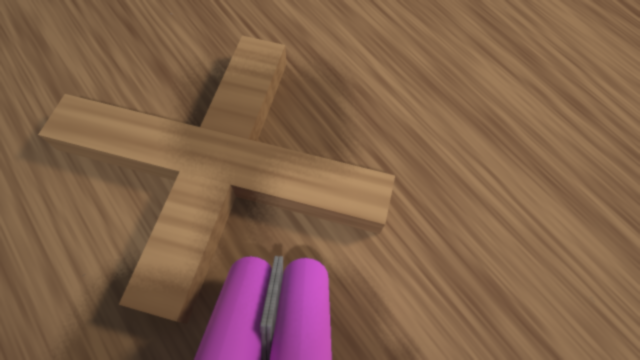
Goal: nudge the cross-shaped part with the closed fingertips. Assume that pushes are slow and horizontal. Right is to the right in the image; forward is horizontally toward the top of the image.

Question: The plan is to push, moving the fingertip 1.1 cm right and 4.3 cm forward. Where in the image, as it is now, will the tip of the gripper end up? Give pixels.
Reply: [314, 156]

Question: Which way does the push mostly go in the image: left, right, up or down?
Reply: up

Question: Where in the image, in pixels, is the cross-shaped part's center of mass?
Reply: [218, 162]

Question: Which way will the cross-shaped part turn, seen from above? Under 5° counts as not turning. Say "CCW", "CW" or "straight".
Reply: CCW

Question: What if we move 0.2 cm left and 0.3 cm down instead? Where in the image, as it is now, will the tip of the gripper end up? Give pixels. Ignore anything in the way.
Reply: [272, 280]
